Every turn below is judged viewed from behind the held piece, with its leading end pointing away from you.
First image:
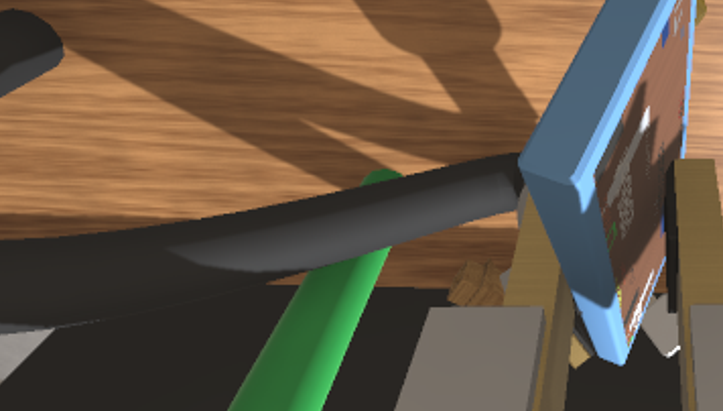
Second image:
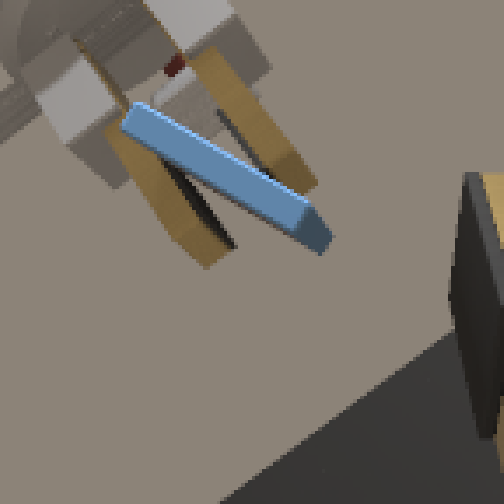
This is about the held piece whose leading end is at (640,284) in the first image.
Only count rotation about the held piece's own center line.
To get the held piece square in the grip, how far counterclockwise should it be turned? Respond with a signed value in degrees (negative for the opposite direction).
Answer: 22
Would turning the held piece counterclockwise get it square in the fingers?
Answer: yes
